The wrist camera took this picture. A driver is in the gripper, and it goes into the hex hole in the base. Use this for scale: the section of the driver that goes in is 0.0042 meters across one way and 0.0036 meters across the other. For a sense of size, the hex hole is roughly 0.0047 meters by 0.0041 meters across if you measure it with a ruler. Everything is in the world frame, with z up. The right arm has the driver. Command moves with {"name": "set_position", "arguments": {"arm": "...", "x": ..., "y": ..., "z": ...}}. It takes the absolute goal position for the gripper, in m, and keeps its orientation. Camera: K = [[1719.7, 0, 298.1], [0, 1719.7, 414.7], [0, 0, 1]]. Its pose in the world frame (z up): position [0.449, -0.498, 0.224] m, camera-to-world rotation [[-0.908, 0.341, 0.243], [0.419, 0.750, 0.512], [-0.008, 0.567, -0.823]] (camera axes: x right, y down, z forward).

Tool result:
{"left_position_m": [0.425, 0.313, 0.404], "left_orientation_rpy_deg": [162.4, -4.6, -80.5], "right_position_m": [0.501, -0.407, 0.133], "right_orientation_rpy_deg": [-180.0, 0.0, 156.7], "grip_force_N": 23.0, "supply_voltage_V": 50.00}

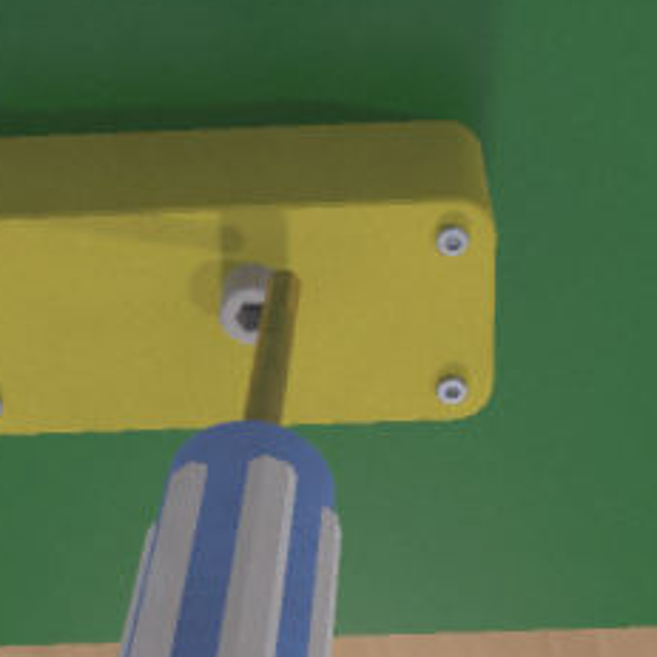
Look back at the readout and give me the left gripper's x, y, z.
[0.425, 0.313, 0.404]
